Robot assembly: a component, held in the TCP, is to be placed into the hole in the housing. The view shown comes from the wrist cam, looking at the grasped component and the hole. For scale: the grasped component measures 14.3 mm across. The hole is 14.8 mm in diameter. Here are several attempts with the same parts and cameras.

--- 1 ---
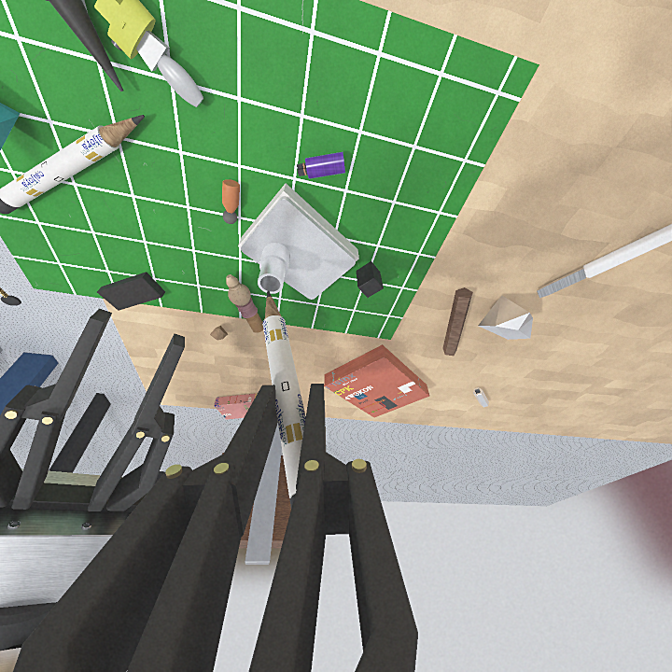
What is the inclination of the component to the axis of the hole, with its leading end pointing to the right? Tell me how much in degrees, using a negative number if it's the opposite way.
-15
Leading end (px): [268, 291]
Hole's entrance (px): [270, 283]
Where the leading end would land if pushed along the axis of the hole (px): [270, 280]

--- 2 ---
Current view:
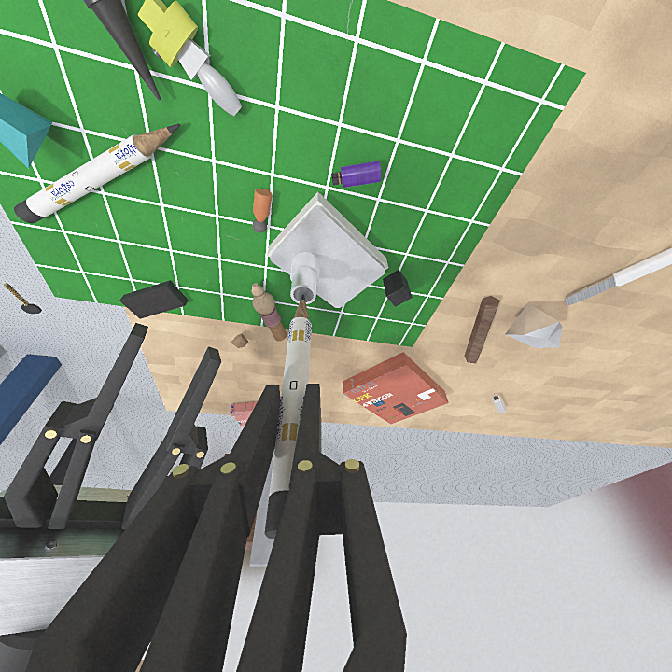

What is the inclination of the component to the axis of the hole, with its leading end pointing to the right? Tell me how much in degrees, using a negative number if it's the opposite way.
0

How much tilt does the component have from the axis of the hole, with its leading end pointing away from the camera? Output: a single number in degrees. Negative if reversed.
0

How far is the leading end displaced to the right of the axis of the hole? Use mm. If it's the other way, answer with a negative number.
0.0
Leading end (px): [303, 295]
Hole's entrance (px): [303, 294]
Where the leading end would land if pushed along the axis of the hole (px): [303, 294]

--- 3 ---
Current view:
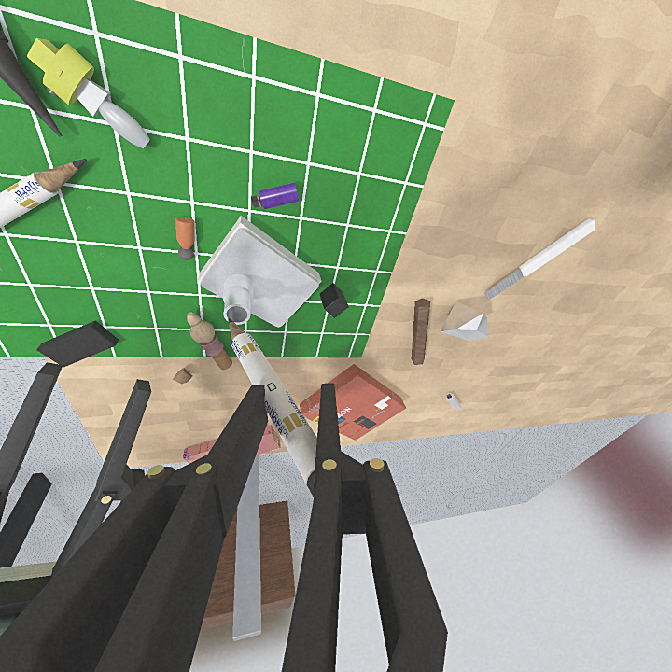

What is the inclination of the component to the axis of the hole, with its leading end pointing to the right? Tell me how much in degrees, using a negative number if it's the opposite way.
-19

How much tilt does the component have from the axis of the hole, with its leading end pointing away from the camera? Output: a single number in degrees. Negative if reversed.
8

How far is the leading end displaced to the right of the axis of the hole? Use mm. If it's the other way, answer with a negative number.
-5.5
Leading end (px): [228, 318]
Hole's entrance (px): [237, 314]
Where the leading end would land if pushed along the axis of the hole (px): [229, 316]

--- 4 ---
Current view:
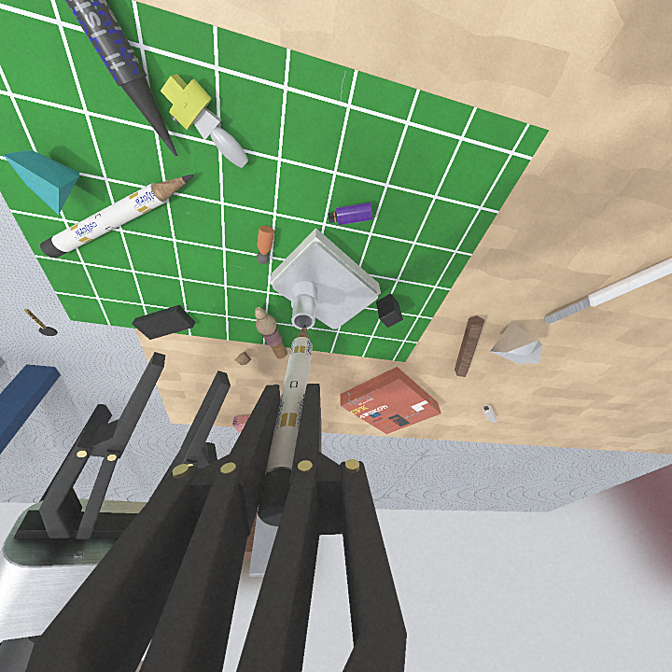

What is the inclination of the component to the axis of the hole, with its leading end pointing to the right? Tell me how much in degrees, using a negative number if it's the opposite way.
2

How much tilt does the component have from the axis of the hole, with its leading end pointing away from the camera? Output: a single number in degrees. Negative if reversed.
17

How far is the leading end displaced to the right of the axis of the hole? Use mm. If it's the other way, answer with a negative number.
1.6
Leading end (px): [305, 325]
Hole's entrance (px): [303, 321]
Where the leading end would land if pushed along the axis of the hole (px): [305, 319]
